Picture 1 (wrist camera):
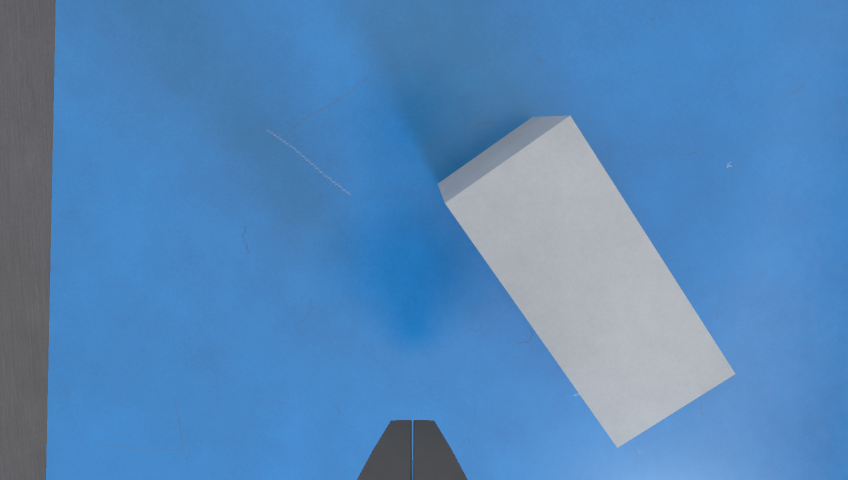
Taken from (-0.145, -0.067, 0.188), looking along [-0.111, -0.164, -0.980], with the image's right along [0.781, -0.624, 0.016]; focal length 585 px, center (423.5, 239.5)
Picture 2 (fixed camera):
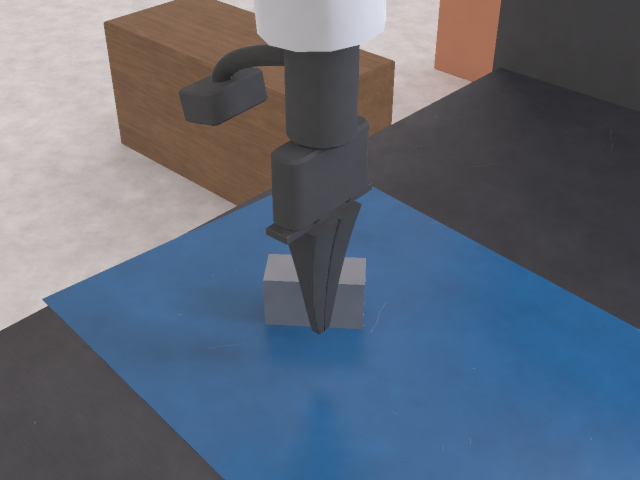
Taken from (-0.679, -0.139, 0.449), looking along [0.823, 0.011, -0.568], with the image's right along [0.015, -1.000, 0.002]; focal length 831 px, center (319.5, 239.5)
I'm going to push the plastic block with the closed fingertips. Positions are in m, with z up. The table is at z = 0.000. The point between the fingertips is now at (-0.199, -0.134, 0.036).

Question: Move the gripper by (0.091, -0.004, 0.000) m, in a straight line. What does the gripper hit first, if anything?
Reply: The plastic block
